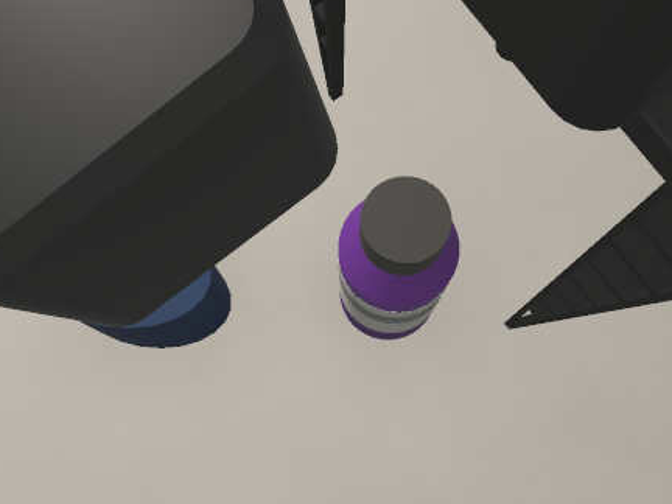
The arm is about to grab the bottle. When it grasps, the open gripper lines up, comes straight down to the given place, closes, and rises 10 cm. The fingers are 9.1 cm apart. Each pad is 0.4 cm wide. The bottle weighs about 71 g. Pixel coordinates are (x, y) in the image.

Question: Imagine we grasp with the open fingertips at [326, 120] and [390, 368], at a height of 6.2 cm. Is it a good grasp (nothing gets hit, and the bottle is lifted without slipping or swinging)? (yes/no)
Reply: no
